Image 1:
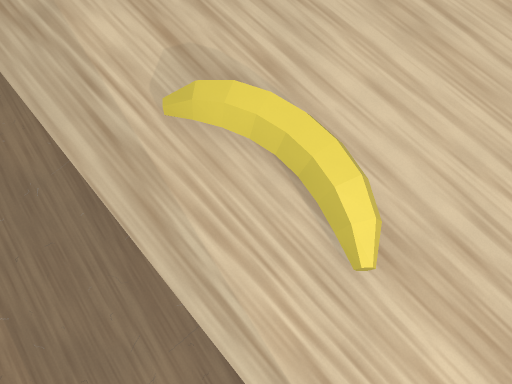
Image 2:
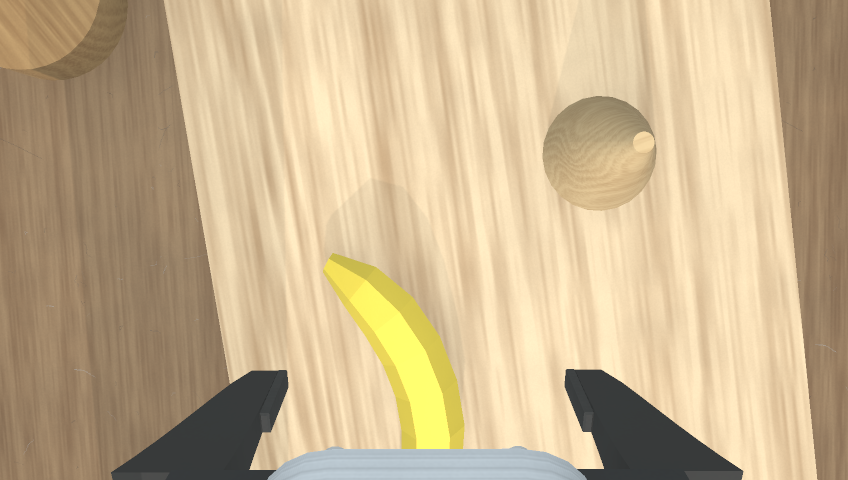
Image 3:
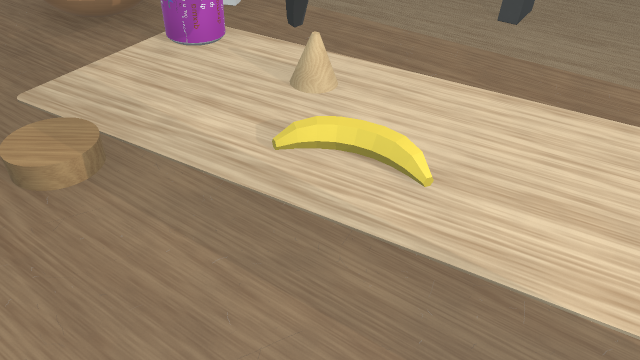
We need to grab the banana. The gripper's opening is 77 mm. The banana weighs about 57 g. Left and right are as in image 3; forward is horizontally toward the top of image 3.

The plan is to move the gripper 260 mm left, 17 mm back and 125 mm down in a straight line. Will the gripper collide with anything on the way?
Yes.
